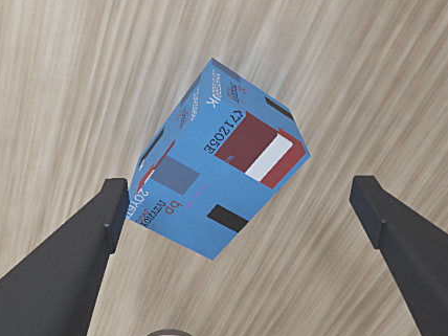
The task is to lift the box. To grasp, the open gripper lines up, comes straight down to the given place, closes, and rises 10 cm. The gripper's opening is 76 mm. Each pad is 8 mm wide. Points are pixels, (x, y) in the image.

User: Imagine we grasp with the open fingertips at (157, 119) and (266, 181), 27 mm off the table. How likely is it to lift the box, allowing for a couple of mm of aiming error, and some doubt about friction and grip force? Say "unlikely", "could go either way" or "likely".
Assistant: likely
